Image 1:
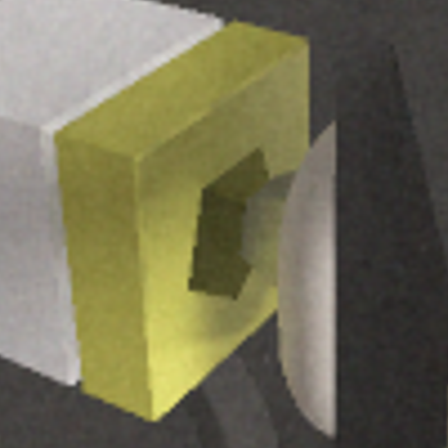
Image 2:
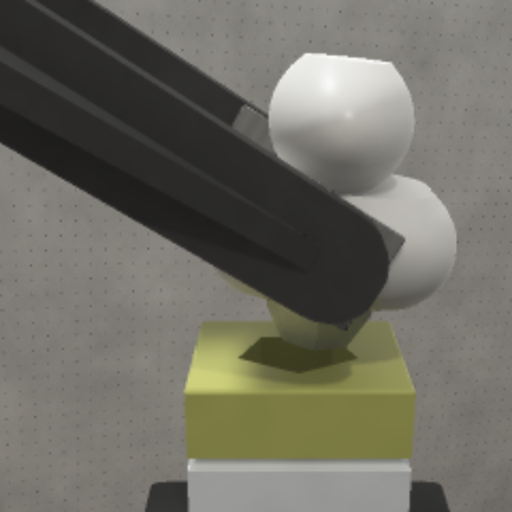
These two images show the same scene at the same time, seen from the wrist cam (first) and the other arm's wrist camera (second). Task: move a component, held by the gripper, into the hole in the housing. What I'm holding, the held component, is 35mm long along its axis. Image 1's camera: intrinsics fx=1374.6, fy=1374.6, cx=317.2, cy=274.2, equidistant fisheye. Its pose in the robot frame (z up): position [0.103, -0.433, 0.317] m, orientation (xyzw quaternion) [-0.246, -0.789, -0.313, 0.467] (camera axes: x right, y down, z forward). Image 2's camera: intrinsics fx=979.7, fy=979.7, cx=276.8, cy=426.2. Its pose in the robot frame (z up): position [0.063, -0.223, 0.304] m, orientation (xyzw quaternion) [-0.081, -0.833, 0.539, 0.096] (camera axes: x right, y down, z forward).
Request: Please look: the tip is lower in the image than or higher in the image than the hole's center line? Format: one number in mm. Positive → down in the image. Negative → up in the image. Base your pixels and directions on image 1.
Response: -1
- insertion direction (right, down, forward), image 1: [-0.86, -0.29, 0.43]
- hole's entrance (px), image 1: (234, 228)
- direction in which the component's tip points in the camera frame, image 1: [-0.90, -0.23, 0.36]
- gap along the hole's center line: 2 mm
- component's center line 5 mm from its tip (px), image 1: (307, 232)
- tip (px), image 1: (260, 221)
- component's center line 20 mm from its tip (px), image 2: (332, 188)
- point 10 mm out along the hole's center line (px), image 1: (324, 258)
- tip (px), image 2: (314, 340)
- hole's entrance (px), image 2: (297, 352)
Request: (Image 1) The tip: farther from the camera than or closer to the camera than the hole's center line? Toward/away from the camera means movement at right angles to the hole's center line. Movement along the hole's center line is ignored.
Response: farther
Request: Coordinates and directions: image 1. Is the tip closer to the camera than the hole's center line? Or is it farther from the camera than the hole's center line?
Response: farther
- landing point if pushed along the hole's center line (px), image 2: (314, 351)
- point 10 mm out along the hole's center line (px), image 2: (298, 278)
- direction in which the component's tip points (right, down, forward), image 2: [-0.10, 0.92, 0.37]
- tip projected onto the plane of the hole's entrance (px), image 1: (247, 217)
